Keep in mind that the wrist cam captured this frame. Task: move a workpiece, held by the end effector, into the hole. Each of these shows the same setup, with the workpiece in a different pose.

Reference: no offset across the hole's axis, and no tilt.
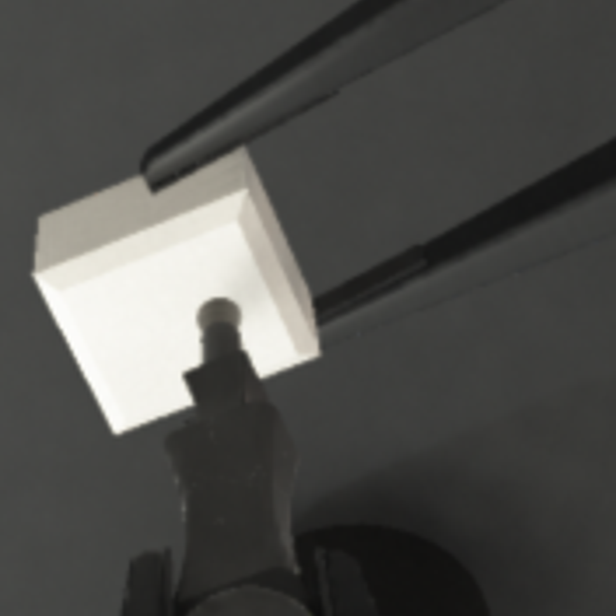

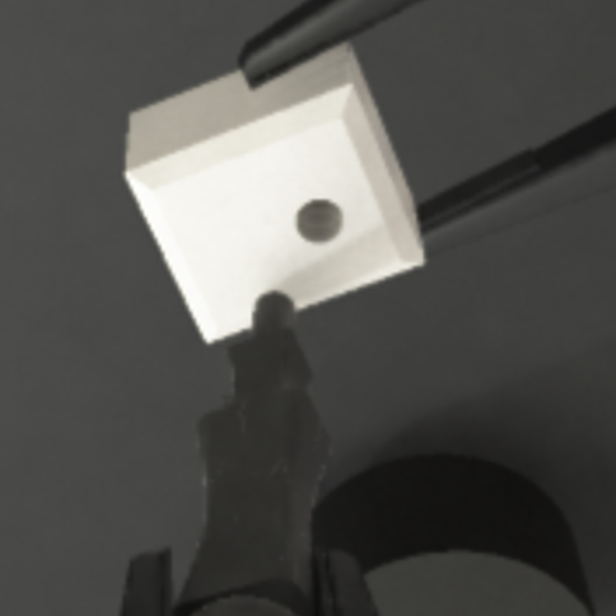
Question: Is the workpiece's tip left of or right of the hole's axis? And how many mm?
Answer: left, 5.5 mm

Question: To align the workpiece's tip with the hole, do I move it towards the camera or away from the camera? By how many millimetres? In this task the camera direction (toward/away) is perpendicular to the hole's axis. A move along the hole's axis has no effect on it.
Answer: towards, 9.7 mm

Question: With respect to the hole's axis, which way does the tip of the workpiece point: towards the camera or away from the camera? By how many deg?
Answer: towards, 3 deg

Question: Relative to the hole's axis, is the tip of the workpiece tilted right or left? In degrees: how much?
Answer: right, 4 deg

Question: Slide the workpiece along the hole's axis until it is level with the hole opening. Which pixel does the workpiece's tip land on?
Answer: (274, 306)

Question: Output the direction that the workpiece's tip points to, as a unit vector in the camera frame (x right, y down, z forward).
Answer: [0.10, -0.57, 0.82]

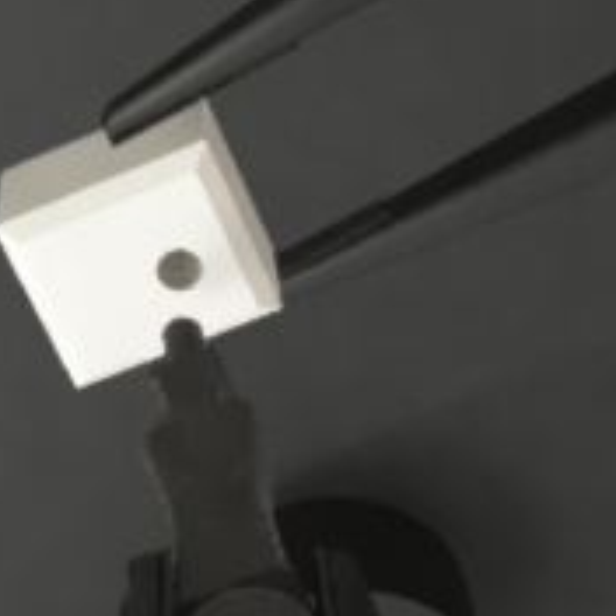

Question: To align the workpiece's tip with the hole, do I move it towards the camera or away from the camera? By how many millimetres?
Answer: towards, 4.0 mm

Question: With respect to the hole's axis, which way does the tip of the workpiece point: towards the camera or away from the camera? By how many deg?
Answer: towards, 1 deg

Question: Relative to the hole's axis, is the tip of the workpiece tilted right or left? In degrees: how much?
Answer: left, 4 deg

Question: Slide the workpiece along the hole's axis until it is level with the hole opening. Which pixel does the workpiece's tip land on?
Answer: (180, 302)

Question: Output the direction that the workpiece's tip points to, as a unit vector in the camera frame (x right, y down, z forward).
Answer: [-0.08, -0.51, 0.85]

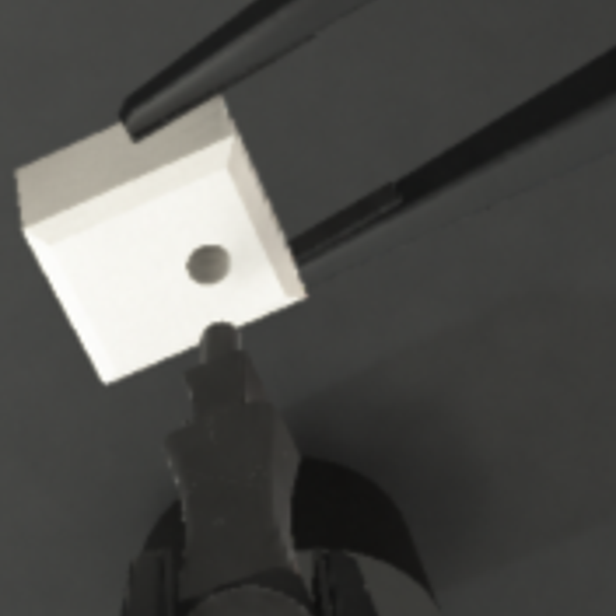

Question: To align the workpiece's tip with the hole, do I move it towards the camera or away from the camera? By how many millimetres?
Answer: towards, 4.0 mm

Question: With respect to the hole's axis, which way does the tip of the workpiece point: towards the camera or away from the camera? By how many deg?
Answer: away, 3 deg

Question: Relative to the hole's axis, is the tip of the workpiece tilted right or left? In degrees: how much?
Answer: right, 5 deg

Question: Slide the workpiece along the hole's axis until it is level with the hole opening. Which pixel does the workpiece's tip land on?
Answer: (209, 297)

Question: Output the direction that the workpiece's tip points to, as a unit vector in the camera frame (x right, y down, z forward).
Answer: [-0.01, -0.50, 0.87]

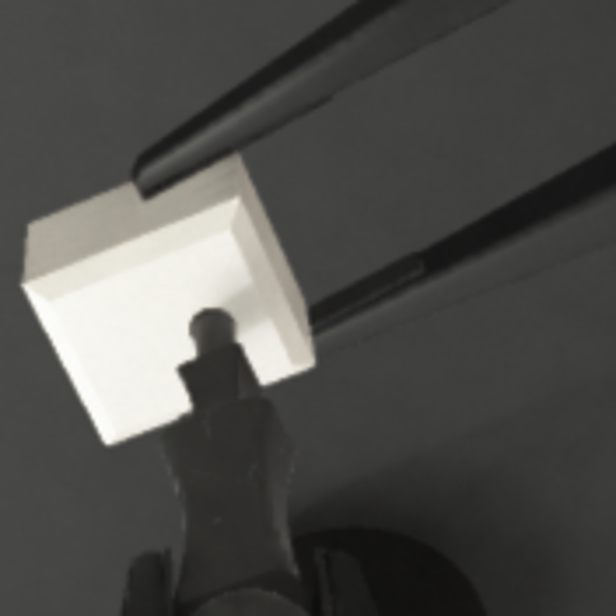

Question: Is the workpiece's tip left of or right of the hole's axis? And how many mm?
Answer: right, 0.2 mm

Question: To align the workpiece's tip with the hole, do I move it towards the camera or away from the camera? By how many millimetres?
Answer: 0.0 mm

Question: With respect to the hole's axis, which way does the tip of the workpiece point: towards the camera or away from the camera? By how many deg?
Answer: towards, 1 deg

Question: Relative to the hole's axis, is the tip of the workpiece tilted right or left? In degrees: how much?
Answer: 0 deg

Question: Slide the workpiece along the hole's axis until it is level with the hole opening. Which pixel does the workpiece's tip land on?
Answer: (214, 328)

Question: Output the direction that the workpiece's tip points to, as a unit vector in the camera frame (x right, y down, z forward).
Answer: [-0.02, -0.52, 0.85]

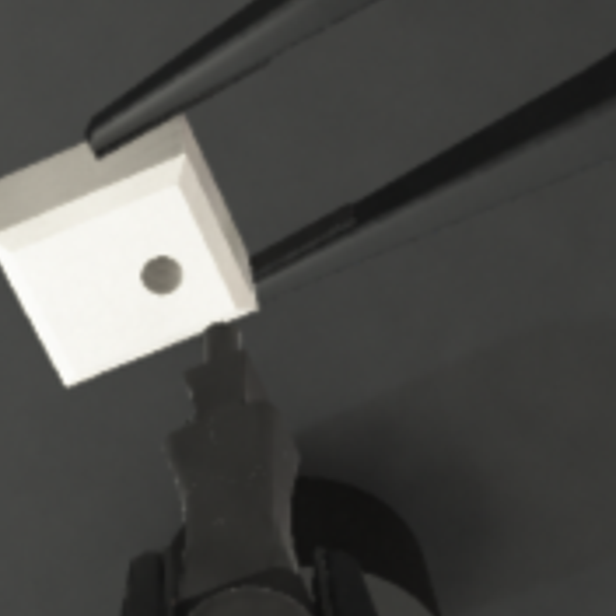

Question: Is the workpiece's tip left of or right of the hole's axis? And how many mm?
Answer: right, 5.7 mm

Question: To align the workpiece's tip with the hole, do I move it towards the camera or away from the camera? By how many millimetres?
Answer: away, 1.8 mm

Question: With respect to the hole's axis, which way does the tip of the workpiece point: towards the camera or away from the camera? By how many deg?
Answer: away, 1 deg

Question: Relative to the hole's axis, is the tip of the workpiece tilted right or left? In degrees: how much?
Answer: right, 2 deg

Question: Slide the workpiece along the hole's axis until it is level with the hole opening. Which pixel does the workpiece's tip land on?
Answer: (208, 255)

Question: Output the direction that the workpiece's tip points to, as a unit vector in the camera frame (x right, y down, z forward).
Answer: [-0.01, -0.50, 0.87]

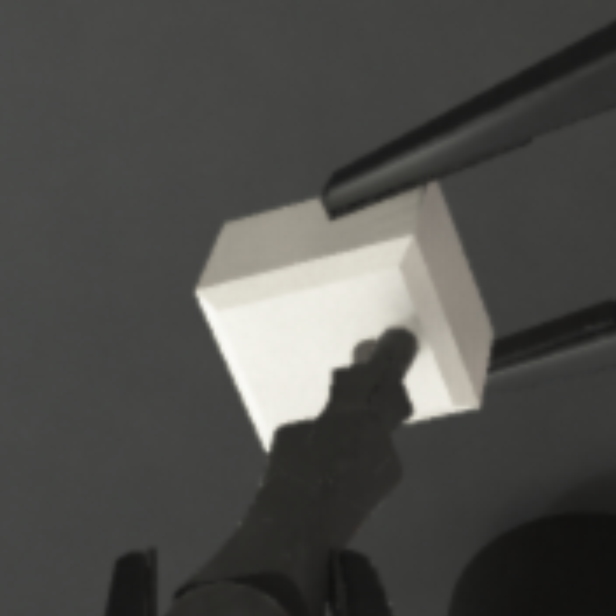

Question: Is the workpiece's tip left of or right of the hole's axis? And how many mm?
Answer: right, 2.1 mm

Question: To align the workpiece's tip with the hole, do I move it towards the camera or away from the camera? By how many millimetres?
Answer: away, 2.8 mm

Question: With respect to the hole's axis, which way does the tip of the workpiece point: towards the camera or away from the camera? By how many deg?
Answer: away, 2 deg

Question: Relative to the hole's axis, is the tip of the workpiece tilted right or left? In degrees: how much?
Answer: right, 7 deg

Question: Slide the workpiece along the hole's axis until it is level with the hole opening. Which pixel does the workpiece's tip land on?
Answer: (399, 342)

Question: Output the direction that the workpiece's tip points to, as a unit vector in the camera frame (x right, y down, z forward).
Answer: [0.35, -0.48, 0.80]

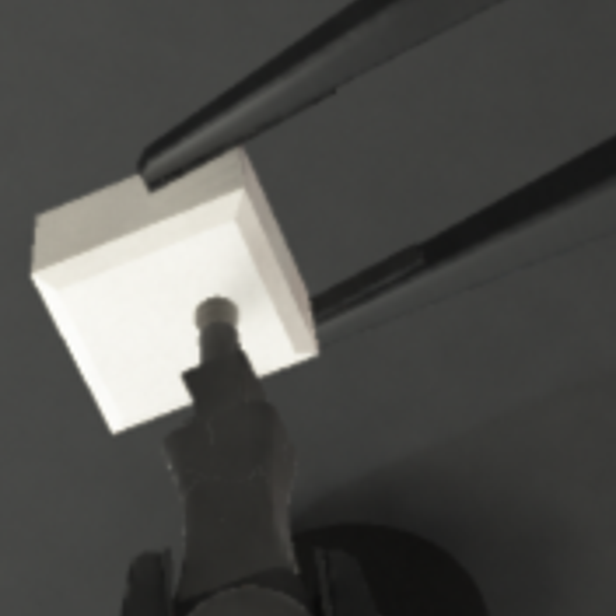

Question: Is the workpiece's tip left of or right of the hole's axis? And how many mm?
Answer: 0.0 mm

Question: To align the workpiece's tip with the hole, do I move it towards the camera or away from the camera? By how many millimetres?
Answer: towards, 0.1 mm

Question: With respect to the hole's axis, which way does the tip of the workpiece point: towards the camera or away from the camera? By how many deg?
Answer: 0 deg

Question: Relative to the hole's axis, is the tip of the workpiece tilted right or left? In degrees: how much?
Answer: 0 deg

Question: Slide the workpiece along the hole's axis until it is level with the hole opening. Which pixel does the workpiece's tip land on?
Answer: (217, 317)

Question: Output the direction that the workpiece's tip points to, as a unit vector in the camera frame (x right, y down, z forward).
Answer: [-0.01, -0.50, 0.87]
